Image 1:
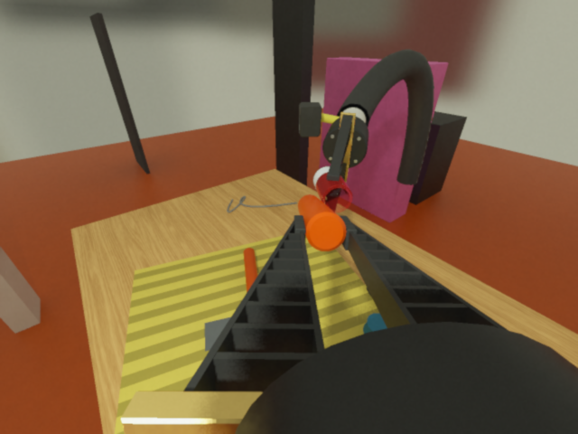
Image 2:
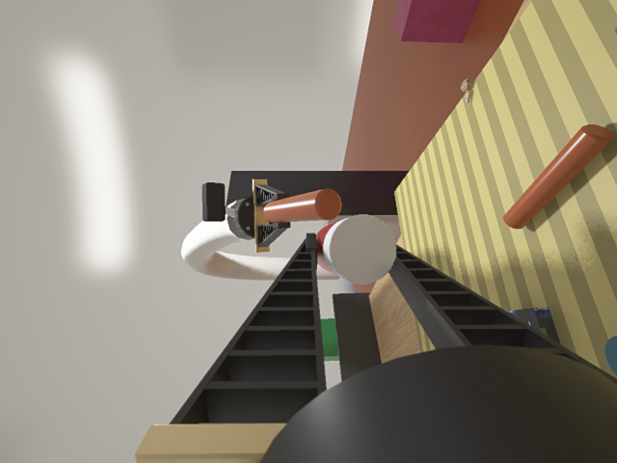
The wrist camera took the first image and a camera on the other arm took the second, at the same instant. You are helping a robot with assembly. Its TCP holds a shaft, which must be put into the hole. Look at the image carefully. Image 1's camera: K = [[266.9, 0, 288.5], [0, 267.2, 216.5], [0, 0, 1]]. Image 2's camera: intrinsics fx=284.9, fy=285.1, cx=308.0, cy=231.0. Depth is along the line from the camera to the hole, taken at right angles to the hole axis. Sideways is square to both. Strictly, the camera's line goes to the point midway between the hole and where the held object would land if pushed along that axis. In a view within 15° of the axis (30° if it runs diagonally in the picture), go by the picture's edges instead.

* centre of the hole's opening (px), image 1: (337, 199)
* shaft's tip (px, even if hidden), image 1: (309, 205)
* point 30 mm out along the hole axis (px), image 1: (344, 213)
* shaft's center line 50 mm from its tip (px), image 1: (314, 214)
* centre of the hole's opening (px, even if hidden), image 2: (336, 248)
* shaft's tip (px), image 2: (329, 204)
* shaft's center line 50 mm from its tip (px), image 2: (299, 208)
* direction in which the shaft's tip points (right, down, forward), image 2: [0.46, 0.01, -0.89]
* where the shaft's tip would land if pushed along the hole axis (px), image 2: (334, 201)
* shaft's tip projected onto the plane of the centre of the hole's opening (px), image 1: (307, 199)
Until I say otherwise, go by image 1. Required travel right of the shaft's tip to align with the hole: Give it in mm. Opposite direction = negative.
+28.1
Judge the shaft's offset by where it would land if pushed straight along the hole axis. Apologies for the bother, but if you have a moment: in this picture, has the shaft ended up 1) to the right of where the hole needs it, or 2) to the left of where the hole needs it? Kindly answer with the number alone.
2
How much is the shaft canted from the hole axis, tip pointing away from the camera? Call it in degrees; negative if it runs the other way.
+19.8
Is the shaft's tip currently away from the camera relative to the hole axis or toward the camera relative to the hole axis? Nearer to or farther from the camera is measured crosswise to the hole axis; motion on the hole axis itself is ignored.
toward
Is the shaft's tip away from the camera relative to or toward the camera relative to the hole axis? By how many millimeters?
toward, 13.3 mm
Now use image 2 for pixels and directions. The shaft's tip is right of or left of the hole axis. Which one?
left
